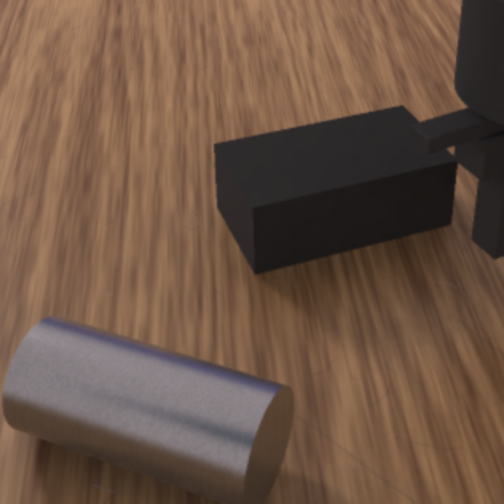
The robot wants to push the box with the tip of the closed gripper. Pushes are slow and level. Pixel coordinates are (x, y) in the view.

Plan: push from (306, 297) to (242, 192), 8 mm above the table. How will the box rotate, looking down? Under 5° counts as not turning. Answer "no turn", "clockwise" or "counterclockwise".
clockwise

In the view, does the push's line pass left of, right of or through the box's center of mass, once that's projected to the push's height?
Left of it
